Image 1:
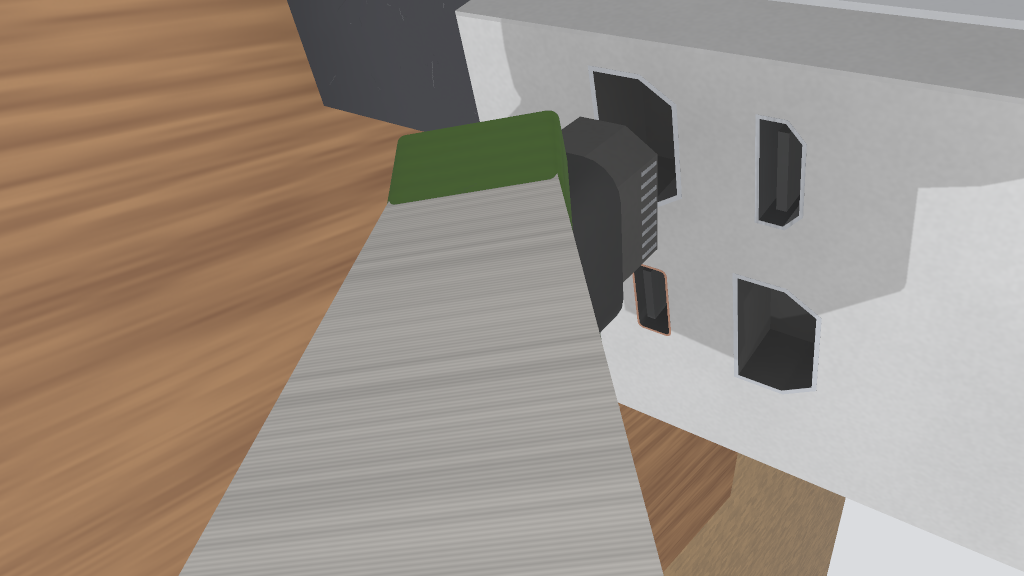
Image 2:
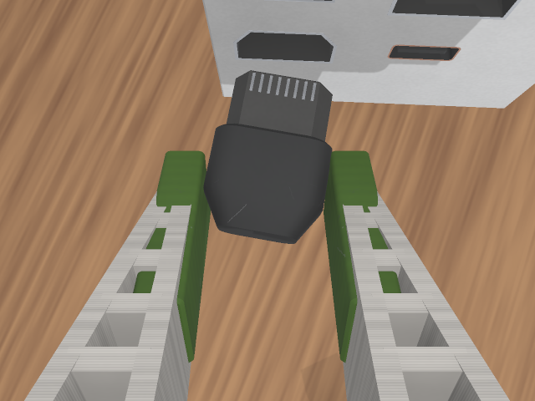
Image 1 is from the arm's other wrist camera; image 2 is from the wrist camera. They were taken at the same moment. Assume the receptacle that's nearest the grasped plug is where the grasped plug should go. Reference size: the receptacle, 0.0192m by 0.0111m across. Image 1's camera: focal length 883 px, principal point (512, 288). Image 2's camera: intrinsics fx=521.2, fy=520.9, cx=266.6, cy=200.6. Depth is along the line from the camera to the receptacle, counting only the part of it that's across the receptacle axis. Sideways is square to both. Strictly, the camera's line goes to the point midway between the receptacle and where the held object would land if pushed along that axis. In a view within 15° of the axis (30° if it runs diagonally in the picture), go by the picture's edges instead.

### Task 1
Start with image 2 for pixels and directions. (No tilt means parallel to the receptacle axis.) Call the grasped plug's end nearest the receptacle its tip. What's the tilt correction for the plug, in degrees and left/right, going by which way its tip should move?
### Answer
7.7° left

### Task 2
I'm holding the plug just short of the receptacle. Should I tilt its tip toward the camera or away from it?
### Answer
Toward the camera.

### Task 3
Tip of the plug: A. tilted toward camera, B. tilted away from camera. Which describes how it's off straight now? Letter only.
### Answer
B

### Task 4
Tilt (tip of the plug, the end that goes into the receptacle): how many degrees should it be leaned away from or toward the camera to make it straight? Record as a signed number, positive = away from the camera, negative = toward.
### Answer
-1.6°

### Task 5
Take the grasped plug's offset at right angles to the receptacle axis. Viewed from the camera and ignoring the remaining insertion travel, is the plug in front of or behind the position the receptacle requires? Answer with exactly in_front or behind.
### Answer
in_front

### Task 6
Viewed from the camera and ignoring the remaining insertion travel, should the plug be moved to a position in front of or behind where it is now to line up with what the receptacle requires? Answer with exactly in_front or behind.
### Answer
behind

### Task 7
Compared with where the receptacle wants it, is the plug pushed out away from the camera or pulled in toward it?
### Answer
Pulled in
